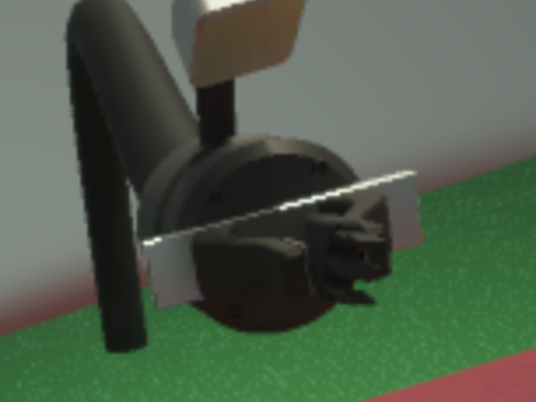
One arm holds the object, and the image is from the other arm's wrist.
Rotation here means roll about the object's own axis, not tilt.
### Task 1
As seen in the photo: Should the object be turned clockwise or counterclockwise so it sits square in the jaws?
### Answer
counterclockwise
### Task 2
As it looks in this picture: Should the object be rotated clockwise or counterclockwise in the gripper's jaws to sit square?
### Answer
counterclockwise
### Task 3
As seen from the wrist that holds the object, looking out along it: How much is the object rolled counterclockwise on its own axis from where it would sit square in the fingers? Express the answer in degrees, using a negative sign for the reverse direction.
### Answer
+18
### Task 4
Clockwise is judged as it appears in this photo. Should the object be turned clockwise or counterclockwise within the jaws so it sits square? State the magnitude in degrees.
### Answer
counterclockwise, 18°
